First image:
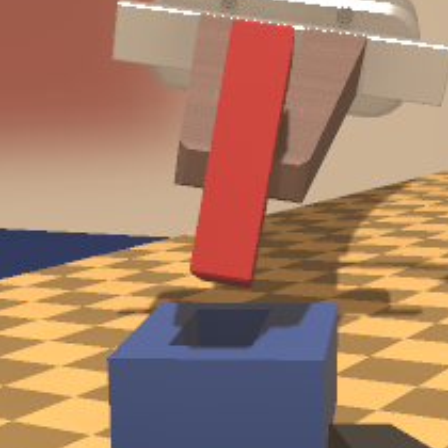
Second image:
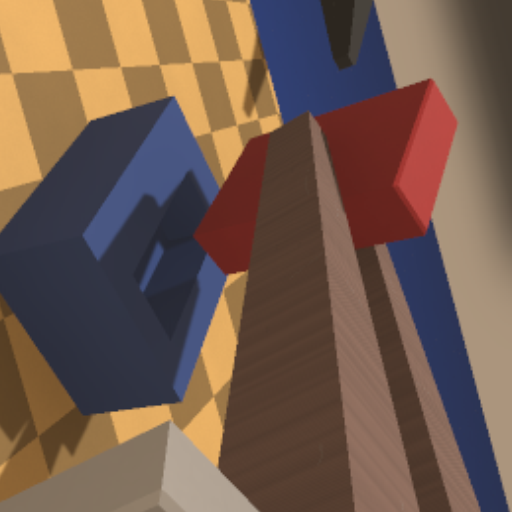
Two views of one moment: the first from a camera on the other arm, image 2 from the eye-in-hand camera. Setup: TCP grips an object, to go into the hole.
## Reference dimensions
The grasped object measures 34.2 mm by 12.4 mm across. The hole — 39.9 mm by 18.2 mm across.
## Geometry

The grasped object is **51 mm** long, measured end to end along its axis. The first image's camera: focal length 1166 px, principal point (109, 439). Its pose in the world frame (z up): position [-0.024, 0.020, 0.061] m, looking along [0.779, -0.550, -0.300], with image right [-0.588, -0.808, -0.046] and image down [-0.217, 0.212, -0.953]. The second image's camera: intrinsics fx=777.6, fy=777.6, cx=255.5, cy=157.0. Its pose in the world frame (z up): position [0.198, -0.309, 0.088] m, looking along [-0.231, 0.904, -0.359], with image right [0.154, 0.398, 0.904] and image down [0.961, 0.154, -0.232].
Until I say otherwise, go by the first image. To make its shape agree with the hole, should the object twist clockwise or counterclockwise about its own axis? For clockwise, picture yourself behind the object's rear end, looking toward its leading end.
clockwise
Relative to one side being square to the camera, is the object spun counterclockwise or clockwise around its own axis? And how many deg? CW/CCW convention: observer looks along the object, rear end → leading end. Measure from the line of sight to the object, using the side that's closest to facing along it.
3 degrees clockwise
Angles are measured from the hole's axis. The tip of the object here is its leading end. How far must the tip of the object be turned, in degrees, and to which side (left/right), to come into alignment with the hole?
11 degrees, right
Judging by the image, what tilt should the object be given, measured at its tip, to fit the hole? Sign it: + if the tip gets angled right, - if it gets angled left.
11°
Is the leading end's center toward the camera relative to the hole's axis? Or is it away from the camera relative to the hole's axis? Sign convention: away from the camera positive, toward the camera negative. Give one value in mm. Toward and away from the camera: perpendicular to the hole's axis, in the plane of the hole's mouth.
-12
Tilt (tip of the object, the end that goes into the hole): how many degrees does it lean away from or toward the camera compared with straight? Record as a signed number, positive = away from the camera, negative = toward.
-12°
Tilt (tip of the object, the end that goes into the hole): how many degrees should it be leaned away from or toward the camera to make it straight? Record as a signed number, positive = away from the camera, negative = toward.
12°
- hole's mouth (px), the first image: (222, 326)
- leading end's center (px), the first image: (222, 281)
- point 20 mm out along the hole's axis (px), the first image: (221, 238)
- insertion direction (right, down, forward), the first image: [0.05, 0.95, 0.30]
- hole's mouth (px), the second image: (179, 249)
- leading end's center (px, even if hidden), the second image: (236, 204)
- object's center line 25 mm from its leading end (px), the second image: (323, 180)
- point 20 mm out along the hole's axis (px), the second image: (259, 232)
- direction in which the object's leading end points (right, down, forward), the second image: [-0.76, 0.24, 0.60]
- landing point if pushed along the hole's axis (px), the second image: (190, 214)
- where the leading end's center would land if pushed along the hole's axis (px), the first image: (223, 337)
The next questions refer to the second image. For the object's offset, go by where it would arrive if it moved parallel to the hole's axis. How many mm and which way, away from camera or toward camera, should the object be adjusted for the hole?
9 mm toward the camera.
